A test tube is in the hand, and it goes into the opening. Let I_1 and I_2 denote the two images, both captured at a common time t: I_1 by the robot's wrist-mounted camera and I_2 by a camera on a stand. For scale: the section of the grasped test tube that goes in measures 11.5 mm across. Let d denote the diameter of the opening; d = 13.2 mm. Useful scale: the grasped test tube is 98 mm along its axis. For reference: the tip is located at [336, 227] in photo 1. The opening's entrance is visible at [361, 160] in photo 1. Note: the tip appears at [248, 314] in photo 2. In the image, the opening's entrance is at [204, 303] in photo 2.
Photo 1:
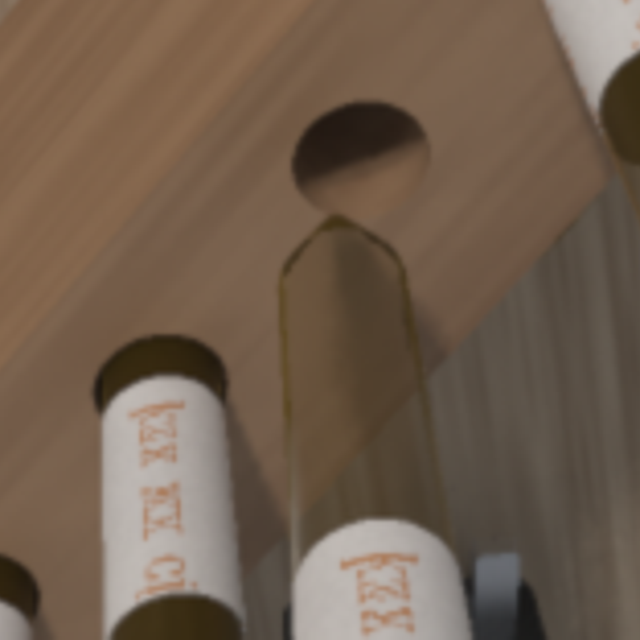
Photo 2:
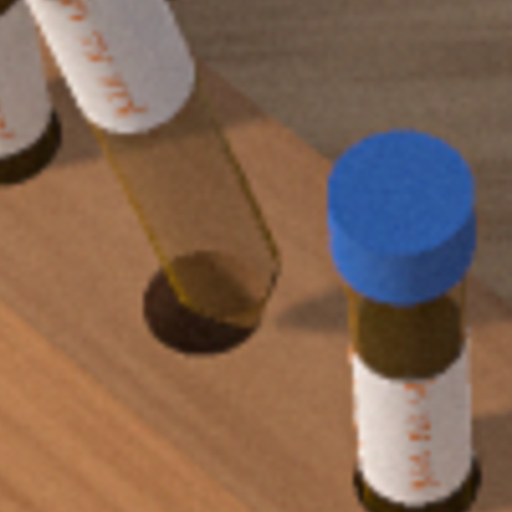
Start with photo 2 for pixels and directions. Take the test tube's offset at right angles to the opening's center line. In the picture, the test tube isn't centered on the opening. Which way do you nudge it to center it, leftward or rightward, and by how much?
Leftward, 4.5 mm

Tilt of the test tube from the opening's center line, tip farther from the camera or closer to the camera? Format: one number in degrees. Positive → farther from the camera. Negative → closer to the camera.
2

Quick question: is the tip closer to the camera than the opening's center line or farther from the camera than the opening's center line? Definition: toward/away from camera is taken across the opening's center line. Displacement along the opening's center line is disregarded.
closer

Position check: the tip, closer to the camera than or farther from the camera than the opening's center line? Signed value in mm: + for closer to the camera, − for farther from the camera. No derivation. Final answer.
3.8

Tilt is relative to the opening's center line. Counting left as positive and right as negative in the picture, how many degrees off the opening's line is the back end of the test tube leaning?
10°

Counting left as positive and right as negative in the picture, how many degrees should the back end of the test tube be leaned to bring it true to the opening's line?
-10°
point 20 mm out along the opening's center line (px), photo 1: [395, 307]
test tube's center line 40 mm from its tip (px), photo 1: [368, 512]
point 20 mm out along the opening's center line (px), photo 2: [190, 201]
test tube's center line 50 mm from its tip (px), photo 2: [131, 72]
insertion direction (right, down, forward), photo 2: [0.00, 0.52, 0.85]
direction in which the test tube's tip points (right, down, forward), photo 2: [0.16, 0.47, 0.87]
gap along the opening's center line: 2.7 mm
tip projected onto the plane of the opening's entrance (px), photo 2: [250, 328]
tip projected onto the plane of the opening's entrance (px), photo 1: [332, 209]
